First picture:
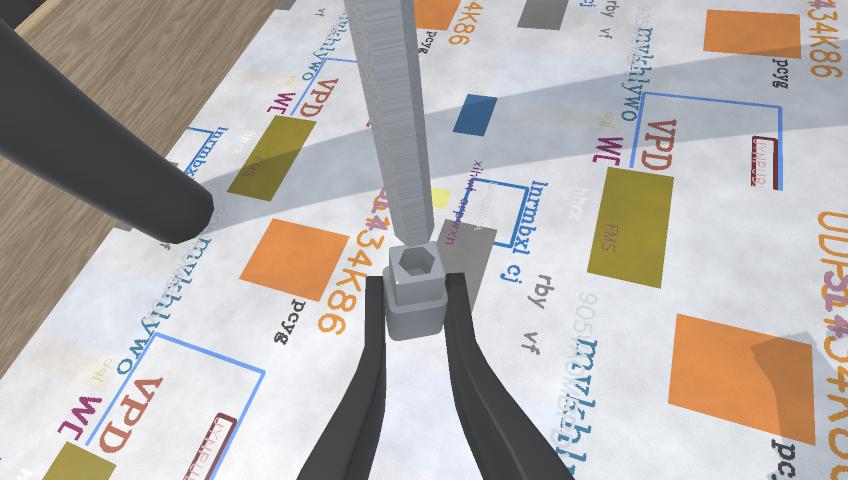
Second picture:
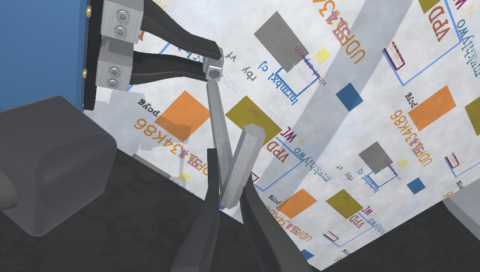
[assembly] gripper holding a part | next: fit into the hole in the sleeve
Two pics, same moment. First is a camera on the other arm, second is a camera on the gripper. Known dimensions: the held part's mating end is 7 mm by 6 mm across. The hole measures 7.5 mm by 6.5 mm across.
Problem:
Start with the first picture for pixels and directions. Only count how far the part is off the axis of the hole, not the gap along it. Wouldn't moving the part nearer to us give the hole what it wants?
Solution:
No

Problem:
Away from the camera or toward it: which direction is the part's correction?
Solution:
Away from the camera.

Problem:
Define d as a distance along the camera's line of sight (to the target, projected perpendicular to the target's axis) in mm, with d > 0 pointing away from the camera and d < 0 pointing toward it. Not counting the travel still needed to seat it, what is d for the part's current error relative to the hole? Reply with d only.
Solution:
-2.8

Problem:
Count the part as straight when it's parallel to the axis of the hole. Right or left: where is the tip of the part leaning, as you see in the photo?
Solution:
right

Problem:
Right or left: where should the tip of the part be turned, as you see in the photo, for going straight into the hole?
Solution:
left

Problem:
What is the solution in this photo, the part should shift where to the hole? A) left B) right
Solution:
B

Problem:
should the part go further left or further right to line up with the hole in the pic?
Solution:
further right
